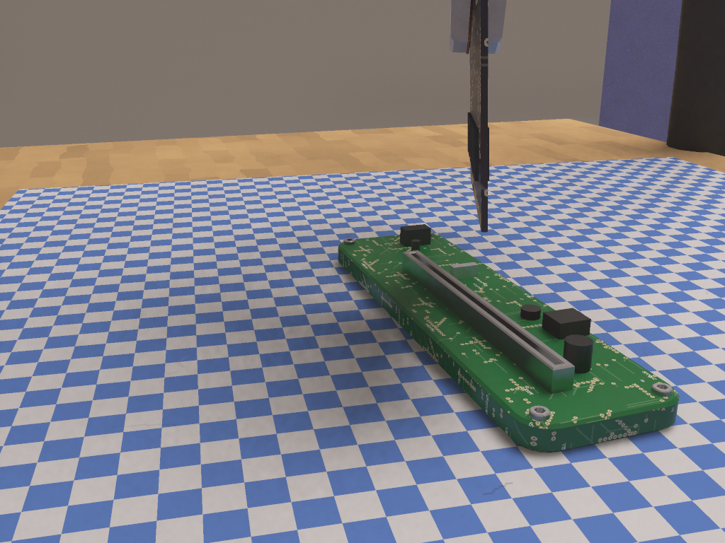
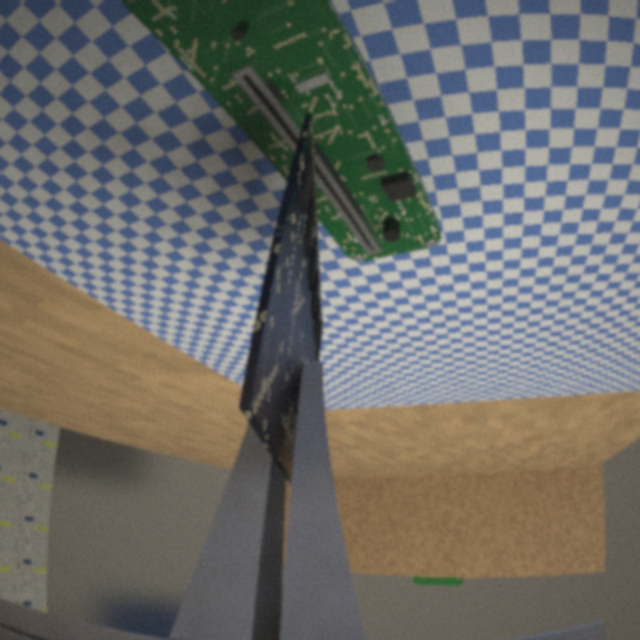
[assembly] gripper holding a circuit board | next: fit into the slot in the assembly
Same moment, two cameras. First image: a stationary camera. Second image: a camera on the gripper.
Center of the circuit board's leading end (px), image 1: [477, 199]
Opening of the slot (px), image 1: [472, 297]
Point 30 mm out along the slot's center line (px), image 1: [476, 203]
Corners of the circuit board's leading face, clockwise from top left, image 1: [470, 178], [475, 178], [487, 230], [480, 230]
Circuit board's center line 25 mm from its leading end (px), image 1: [477, 113]
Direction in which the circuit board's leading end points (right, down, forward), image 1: [0.04, 0.97, 0.25]
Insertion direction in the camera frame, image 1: [0.00, 0.95, 0.33]
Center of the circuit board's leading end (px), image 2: [316, 247]
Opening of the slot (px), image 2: [322, 178]
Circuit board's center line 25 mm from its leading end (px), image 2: [307, 314]
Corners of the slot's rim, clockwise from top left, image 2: [245, 82], [251, 79], [373, 248], [369, 249]
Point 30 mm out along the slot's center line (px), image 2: [316, 243]
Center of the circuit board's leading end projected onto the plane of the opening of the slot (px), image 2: [322, 178]
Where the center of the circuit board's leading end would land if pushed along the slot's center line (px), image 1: [472, 297]

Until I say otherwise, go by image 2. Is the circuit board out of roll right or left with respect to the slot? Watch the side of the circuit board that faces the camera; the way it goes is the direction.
Right

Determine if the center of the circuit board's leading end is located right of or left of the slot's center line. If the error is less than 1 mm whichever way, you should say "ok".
ok

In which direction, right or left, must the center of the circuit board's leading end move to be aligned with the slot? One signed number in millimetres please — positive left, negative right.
0.1

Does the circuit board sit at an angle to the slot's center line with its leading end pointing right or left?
Right

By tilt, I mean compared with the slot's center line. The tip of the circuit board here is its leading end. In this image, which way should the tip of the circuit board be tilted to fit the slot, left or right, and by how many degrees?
Left, 3 degrees

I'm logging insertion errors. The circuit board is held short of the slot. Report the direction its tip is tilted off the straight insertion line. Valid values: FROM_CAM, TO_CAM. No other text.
FROM_CAM

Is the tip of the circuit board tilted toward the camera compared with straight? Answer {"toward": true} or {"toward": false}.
{"toward": false}
